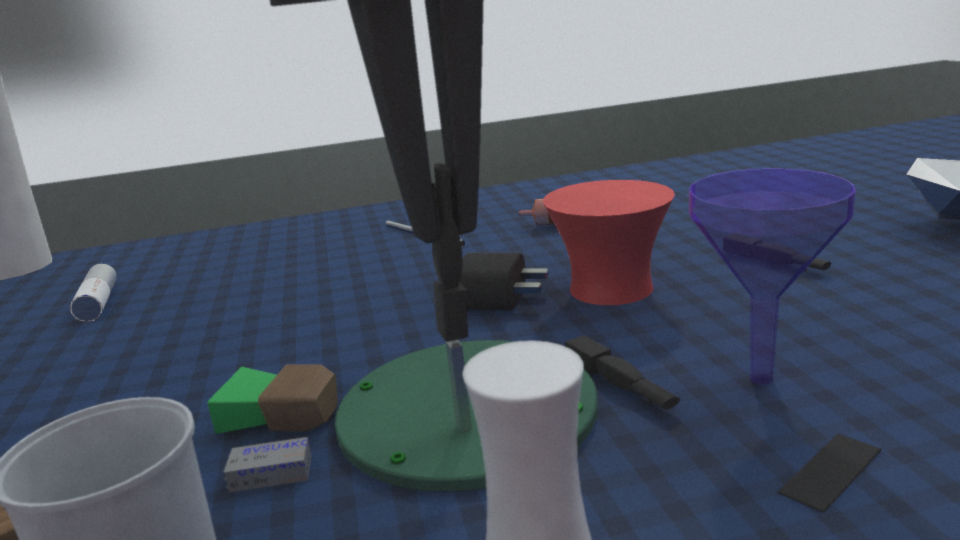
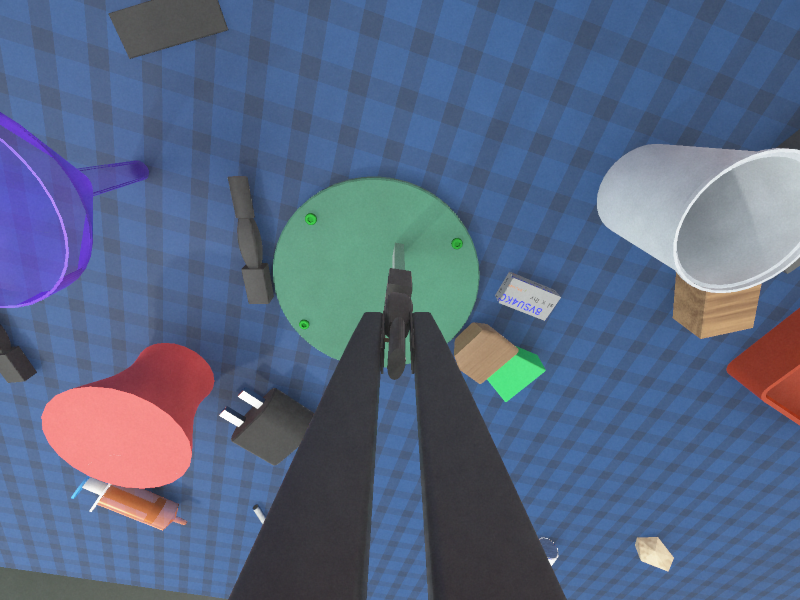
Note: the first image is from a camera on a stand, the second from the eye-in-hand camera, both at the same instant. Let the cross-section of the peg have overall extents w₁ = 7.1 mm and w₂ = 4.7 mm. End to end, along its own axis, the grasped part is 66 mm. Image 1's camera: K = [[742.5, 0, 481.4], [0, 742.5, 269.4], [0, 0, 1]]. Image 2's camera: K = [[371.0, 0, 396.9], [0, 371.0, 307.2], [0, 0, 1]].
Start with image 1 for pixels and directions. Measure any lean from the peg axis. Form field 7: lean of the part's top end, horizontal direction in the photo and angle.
Right, 3°
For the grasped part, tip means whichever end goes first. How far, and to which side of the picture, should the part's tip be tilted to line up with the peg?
3° to the right
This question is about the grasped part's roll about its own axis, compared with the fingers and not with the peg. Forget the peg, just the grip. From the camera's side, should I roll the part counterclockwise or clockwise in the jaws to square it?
counterclockwise
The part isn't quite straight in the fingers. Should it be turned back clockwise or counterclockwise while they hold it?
It should be turned back counterclockwise, 9 degrees.
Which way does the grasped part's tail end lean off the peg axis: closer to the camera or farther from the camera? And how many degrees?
Closer, 5°
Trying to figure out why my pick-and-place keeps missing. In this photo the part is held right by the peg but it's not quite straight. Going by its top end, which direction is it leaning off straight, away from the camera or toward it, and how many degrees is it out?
Toward the camera, 5°
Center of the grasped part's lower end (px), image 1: [452, 333]
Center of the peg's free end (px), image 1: [453, 340]
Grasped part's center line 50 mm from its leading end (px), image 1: [444, 211]
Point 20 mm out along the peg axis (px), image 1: [447, 293]
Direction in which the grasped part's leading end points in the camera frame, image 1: [0.04, 0.90, 0.42]
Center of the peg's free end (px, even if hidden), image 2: [398, 279]
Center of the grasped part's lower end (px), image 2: [398, 282]
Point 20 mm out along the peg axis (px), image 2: [398, 300]
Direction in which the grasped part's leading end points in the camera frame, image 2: [0.01, -0.38, 0.92]
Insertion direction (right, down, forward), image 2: [0.00, -0.47, 0.88]
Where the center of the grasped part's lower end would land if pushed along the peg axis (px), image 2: [398, 279]
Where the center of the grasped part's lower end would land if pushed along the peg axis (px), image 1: [453, 340]
